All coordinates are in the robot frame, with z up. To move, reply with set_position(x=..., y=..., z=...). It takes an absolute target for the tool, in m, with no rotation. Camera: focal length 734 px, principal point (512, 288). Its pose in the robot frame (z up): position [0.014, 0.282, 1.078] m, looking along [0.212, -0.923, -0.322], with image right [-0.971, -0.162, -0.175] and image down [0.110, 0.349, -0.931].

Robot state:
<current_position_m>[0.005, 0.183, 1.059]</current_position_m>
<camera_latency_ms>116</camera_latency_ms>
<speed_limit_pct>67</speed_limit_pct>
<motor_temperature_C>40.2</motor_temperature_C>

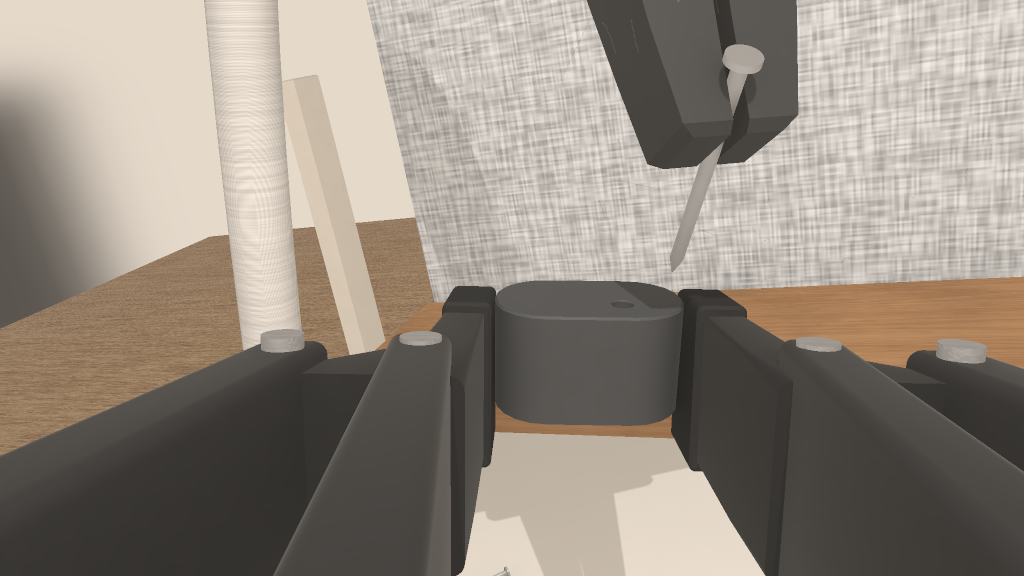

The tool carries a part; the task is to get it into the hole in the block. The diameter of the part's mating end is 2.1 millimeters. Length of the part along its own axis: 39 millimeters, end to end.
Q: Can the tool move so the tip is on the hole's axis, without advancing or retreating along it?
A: set_position(x=0.012, y=0.187, z=1.060)
